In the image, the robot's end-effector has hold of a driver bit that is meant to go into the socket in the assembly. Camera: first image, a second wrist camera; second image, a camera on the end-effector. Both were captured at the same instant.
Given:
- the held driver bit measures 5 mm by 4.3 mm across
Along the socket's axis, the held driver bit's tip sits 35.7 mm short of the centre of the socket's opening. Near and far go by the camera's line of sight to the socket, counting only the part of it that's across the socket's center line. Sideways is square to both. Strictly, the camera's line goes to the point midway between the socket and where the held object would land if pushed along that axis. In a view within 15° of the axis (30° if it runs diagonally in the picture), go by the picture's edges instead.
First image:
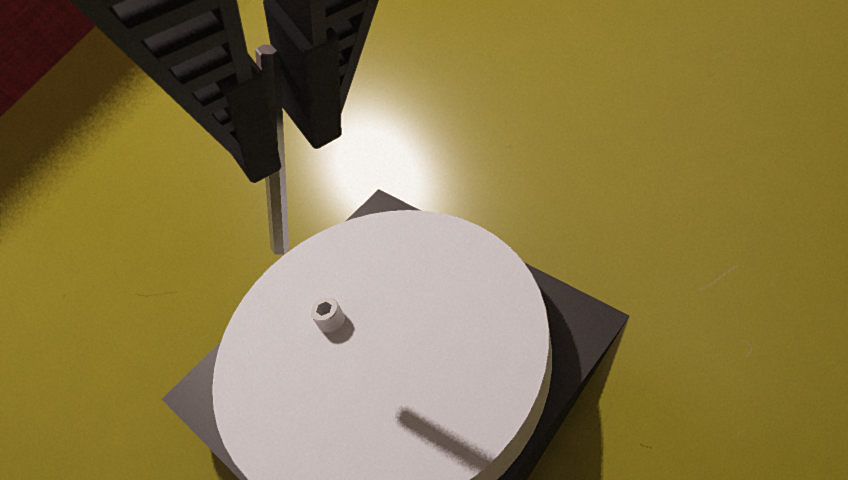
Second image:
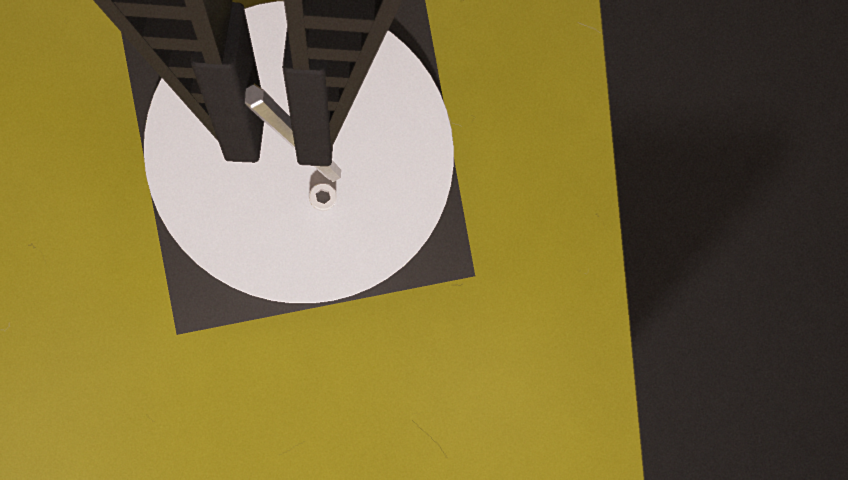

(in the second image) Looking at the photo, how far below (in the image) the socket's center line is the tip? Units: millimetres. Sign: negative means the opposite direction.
-3
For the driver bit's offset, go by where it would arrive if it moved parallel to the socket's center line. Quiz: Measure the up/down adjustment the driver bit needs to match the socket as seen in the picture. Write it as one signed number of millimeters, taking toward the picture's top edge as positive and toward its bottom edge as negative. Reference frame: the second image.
-3 mm
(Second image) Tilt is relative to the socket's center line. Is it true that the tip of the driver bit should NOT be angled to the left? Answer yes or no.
no
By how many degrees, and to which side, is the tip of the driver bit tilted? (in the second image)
18° to the right
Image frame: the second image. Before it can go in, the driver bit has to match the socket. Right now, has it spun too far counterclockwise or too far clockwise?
clockwise
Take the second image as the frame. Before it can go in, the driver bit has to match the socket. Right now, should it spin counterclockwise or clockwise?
counterclockwise
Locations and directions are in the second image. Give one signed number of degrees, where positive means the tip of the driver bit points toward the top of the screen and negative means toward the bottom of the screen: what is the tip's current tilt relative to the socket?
-8
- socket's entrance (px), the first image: (323, 308)
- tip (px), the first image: (279, 249)
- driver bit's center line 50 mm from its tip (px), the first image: (270, 90)
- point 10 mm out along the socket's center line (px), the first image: (313, 290)
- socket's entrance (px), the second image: (323, 196)
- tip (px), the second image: (334, 173)
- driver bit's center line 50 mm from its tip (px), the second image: (270, 112)
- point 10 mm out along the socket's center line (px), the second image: (323, 193)
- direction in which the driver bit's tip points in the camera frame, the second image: [0.13, 0.16, 0.98]
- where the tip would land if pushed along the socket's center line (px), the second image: (329, 187)
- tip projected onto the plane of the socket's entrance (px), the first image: (323, 318)
